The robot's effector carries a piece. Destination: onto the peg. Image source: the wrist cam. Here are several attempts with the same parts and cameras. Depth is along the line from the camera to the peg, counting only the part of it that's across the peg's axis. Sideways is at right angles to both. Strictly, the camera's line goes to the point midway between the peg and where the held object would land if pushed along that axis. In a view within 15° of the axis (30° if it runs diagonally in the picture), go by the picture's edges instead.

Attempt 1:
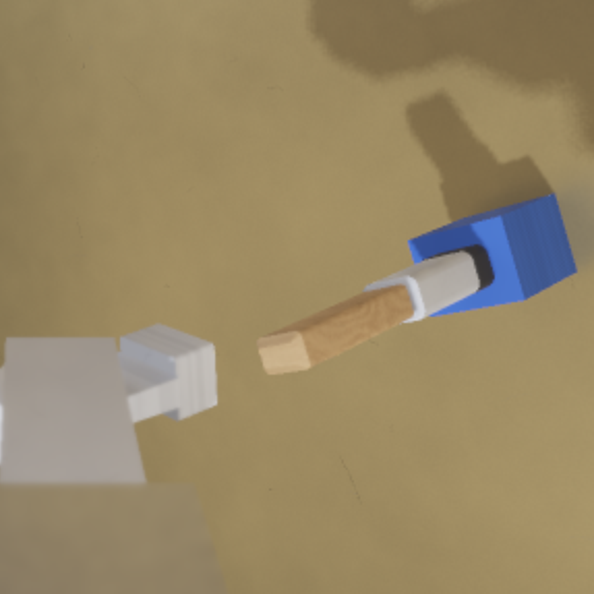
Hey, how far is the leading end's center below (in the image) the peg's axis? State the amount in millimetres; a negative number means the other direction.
-5.7

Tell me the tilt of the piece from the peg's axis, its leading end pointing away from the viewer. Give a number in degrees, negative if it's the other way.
-7

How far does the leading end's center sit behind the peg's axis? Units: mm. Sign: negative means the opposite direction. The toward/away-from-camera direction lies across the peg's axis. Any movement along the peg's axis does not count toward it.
-3.0

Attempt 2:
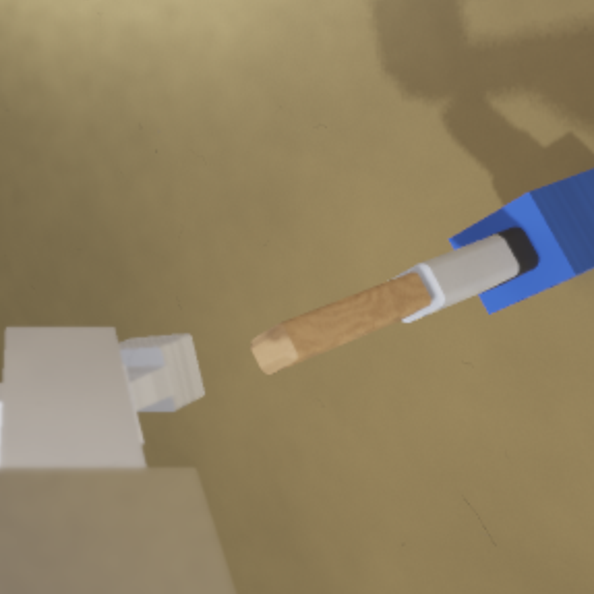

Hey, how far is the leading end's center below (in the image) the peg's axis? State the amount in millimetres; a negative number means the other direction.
-4.5

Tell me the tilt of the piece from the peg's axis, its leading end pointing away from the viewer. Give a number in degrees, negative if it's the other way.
+15

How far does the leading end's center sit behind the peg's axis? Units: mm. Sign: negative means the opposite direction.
+0.2

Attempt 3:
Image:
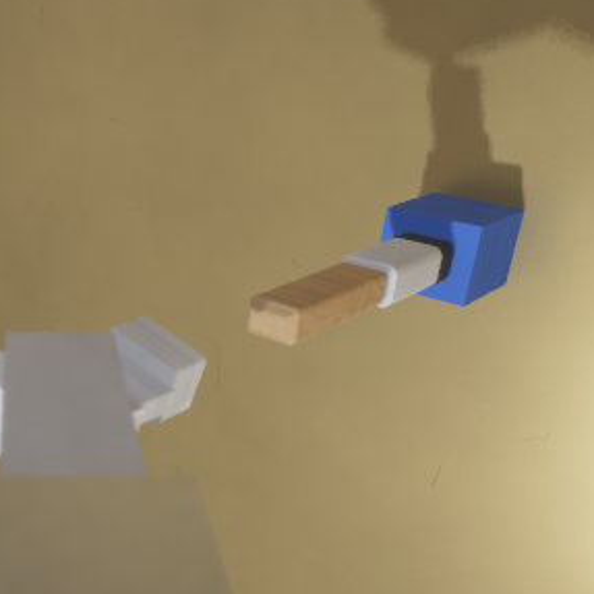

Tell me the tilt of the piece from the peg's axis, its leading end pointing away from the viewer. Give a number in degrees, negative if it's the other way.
-1

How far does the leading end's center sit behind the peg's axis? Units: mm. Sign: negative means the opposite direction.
+4.2

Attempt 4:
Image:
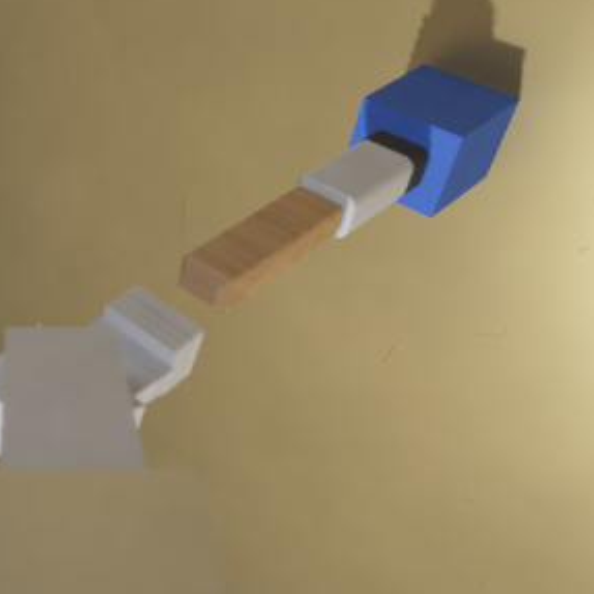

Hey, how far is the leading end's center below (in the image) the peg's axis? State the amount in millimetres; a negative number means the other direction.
+2.9

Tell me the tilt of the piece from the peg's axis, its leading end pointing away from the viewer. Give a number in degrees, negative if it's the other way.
+2

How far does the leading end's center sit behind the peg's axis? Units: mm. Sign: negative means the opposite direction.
+2.9

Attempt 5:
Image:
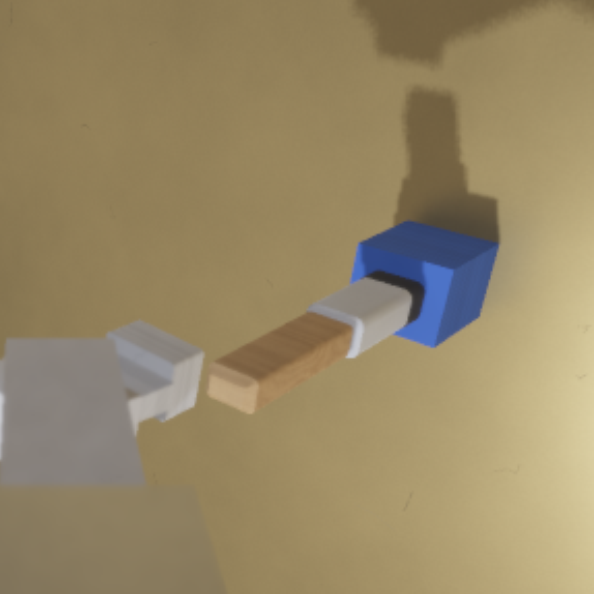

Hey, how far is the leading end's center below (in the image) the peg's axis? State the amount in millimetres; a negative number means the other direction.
-10.0

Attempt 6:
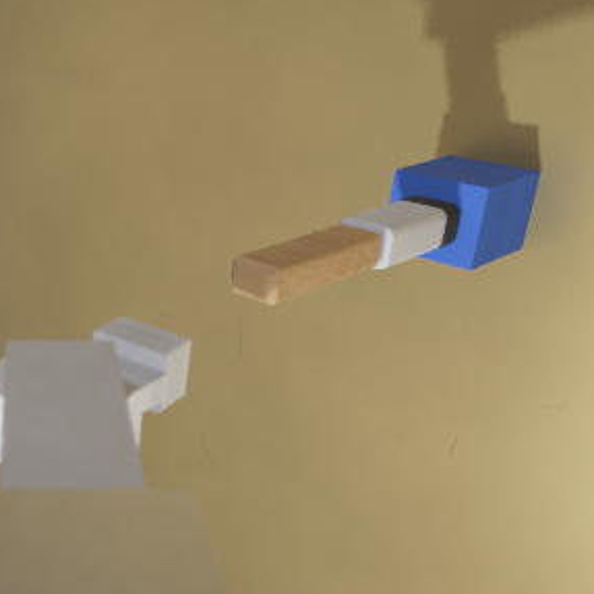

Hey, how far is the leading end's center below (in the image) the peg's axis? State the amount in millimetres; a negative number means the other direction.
+6.9

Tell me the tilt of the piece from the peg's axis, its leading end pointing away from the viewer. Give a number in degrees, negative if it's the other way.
+9

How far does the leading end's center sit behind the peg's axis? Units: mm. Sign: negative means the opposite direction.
+3.8

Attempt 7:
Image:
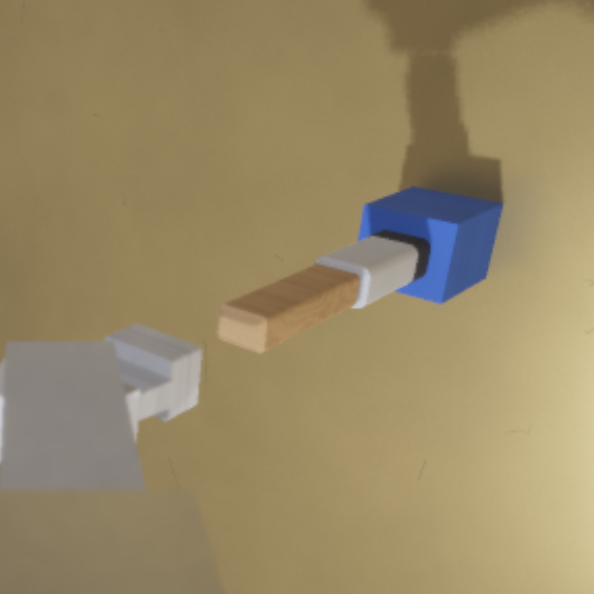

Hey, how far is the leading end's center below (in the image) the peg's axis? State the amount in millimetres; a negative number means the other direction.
0.0

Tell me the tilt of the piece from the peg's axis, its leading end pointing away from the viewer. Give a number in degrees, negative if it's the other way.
0

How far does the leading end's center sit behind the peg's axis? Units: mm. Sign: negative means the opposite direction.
0.0

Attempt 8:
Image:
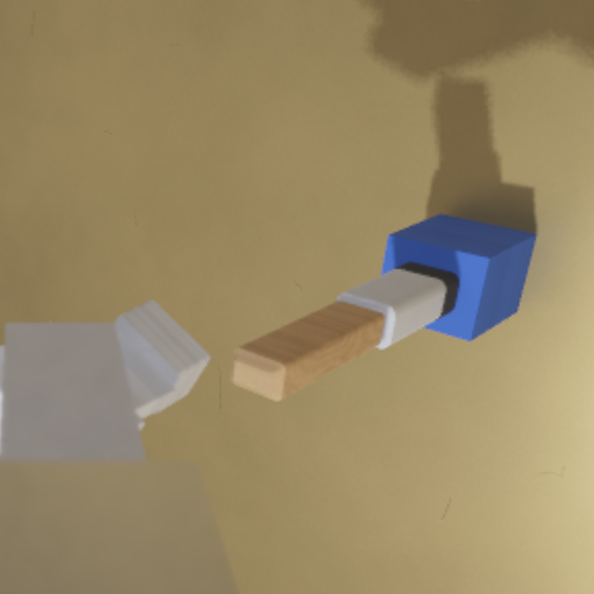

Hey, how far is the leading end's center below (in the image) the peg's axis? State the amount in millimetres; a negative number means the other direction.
-11.3

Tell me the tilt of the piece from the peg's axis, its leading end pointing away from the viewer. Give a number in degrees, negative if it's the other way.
-3

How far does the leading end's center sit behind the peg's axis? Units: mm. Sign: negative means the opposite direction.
+3.4
